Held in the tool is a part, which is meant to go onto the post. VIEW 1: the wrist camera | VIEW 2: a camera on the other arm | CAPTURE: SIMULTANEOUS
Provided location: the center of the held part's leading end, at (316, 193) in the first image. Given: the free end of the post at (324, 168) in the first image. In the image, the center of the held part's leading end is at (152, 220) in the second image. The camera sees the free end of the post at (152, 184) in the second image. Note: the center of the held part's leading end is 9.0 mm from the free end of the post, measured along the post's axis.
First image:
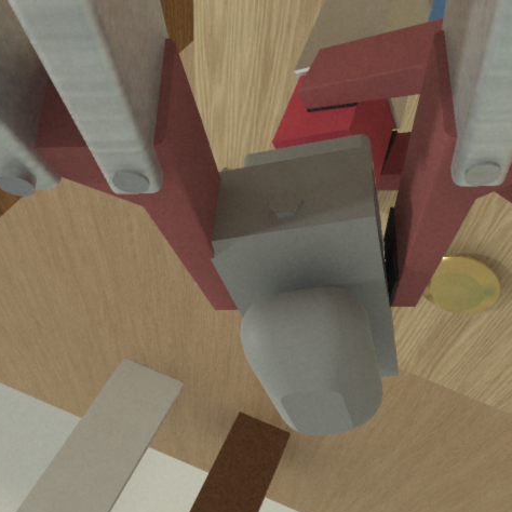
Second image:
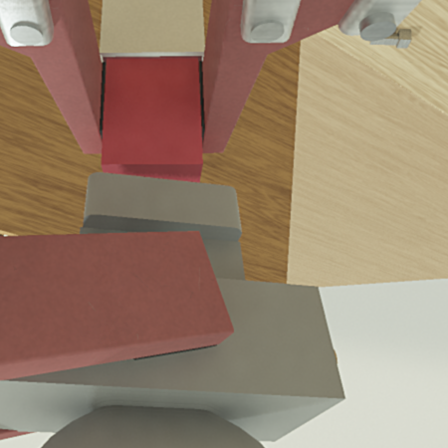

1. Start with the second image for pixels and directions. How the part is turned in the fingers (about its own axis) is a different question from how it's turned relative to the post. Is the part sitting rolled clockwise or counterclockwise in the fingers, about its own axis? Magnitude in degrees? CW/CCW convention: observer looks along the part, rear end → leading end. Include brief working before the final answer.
Across its leading end, its midline runs from (84, 214) to (218, 227)
Square in the fingers, that would run from (86, 207) to (214, 233)
So it's rolled about 10° counterclockwise
So: Counterclockwise, 10°

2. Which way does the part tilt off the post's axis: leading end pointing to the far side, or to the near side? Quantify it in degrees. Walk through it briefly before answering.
If it were straight, the part would be seen about 71° from end-on
It's seen about 56° from end-on
Its rear end leans 71 - 56 = 15° to the near side, so its leading end points to the far side
So: Far side, 15°

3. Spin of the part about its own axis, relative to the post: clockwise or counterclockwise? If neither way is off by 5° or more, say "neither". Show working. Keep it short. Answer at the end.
Across its leading end, its midline runs from (84, 214) to (218, 227)
Matched to the post, that would run from (84, 221) to (220, 220)
So it's rolled about 11° clockwise
So: Clockwise
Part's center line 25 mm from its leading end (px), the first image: (317, 266)
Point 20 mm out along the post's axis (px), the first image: (305, 225)
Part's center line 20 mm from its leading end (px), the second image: (152, 304)
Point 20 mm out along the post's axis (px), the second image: (152, 269)
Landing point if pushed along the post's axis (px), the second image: (152, 184)
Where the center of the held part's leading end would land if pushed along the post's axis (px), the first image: (325, 168)
